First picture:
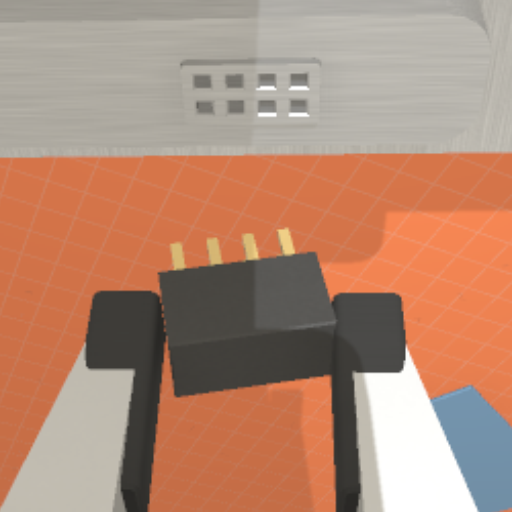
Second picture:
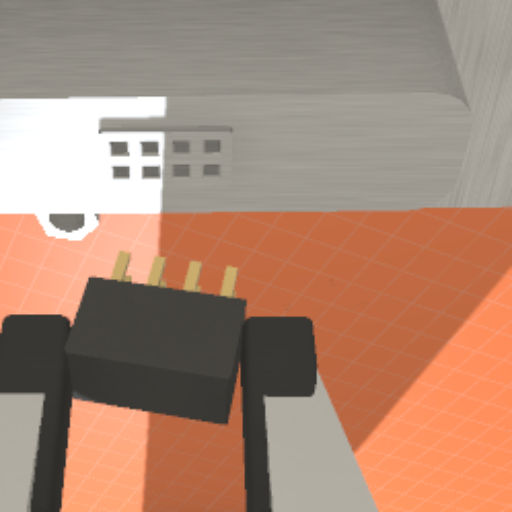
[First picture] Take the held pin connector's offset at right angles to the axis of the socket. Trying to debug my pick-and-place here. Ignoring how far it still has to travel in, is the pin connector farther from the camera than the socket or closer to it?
Farther
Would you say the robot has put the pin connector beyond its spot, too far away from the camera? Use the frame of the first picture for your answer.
Yes
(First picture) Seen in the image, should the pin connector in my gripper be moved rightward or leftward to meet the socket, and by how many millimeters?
Rightward, 2.1 mm
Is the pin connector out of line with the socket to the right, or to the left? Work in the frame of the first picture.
left
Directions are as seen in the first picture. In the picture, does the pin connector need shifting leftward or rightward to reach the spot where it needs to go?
It needs shifting rightward.
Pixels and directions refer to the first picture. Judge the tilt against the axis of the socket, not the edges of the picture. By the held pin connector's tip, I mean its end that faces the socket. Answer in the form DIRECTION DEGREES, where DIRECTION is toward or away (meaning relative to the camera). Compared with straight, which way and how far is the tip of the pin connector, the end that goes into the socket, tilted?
away 2
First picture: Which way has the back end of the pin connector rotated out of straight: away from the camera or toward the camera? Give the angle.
Toward the camera, 2°
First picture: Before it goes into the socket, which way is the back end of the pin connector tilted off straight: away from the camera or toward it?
The back end is tilted 2° toward the camera.
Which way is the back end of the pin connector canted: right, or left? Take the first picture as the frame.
It's canted right.
